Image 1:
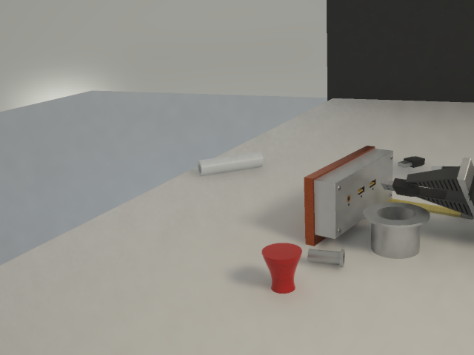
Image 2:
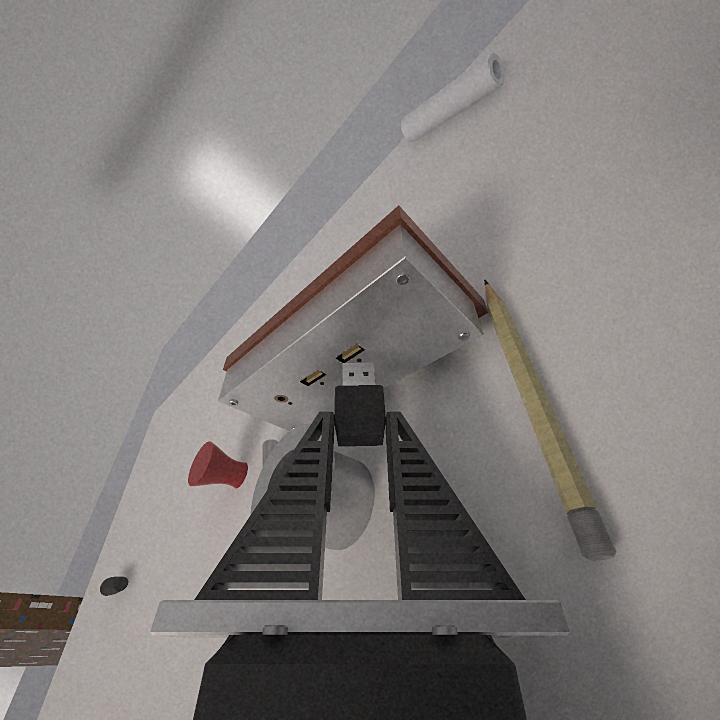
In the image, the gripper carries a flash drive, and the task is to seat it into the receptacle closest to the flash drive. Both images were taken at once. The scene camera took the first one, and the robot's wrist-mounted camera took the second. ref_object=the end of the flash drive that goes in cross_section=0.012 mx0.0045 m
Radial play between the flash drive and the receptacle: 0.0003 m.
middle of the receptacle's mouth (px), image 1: [372, 183]
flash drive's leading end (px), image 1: [382, 184]
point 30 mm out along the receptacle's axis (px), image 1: [404, 188]
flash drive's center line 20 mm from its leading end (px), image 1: [404, 187]
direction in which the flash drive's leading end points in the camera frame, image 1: [-0.80, -0.13, 0.58]
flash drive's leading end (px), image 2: [358, 366]
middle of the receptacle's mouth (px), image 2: [349, 353]
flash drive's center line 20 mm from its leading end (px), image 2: [359, 410]
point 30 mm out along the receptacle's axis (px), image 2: [349, 419]
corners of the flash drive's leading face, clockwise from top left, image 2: [342, 362], [374, 362], [373, 369], [343, 370]
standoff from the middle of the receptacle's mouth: 8.0 mm
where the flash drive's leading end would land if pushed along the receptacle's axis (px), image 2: [358, 350]
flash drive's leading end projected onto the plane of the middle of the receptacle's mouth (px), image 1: [374, 183]
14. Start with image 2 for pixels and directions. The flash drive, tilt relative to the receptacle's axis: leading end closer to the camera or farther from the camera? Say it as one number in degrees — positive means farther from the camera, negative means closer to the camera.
0.5
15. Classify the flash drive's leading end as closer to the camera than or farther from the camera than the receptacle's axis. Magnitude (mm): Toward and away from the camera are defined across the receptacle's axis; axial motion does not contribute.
2.2 mm closer
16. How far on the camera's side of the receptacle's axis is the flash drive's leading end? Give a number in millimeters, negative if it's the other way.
2.2
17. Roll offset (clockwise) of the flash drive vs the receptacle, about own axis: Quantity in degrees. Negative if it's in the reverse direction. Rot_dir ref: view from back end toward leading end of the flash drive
44.1
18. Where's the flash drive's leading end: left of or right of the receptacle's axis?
right
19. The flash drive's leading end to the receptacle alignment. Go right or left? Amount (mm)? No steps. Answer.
3.3 mm left
